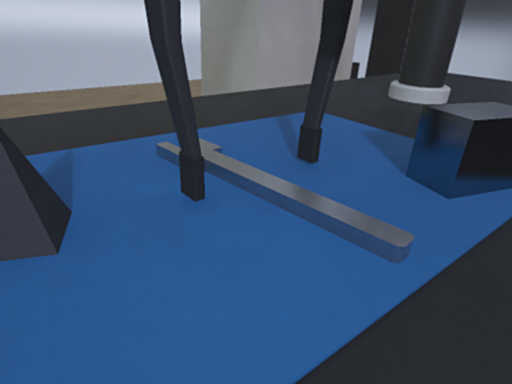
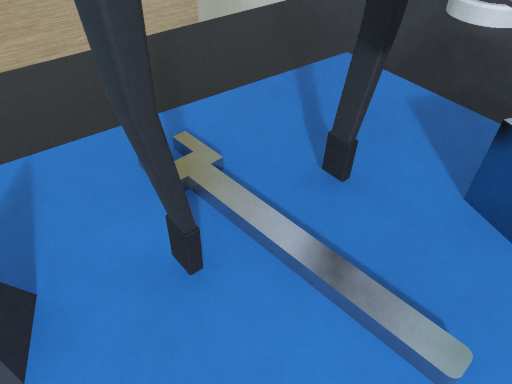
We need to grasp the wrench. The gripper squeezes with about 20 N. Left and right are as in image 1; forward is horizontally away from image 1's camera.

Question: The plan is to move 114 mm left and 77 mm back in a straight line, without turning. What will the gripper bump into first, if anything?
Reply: The wrench
